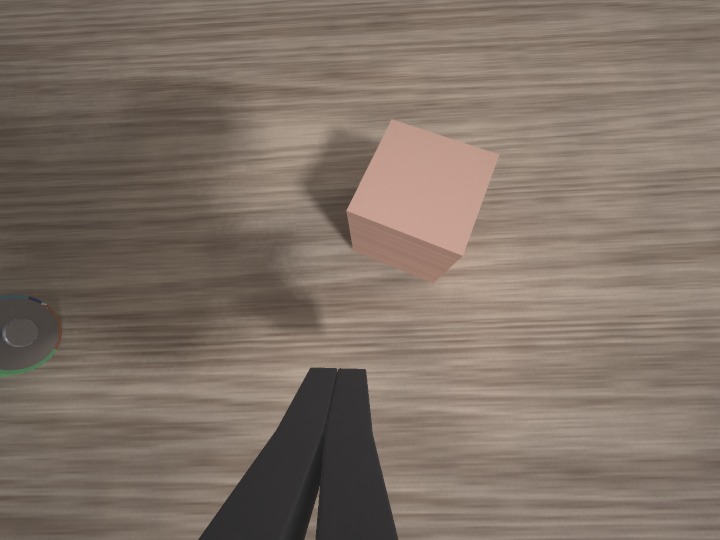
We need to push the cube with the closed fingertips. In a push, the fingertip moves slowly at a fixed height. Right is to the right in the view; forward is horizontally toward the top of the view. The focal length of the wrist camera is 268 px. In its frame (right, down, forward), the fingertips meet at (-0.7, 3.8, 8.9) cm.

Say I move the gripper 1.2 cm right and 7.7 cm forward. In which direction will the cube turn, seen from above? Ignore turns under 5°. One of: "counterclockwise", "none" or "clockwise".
clockwise

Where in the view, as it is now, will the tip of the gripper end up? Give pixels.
(371, 180)

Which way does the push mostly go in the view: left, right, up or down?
up

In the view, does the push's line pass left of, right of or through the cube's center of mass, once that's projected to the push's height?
Left of it

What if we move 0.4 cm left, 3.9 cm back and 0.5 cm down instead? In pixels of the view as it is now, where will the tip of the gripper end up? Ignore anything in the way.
(323, 518)

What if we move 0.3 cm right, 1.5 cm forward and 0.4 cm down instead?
(349, 336)

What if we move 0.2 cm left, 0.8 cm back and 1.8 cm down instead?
(337, 399)

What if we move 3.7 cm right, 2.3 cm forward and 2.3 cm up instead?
(467, 302)
